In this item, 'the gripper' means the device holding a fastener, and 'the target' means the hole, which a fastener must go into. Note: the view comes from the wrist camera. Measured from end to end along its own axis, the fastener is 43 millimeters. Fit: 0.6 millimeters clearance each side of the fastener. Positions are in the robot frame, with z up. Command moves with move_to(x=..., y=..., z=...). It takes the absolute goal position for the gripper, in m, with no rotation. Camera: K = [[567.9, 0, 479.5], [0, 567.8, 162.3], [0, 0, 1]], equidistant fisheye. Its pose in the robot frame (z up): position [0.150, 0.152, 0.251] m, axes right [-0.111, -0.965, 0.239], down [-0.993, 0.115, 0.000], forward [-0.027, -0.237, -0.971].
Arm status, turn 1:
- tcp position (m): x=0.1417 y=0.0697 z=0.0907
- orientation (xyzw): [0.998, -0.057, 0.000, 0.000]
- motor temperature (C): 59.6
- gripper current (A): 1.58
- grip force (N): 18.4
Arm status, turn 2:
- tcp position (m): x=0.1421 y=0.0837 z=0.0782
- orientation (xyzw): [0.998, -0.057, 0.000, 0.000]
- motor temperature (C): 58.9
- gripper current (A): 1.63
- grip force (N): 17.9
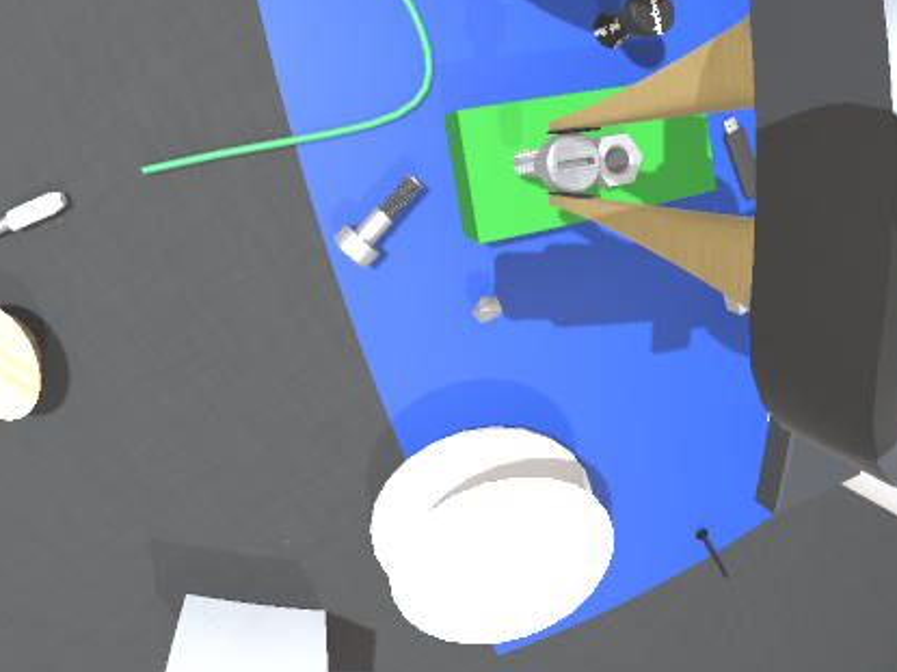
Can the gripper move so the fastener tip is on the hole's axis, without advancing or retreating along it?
move_to(x=0.1386, y=0.0420, z=0.0782)
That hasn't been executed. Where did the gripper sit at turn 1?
x=0.1417 y=0.0697 z=0.0907
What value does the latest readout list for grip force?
17.9 N
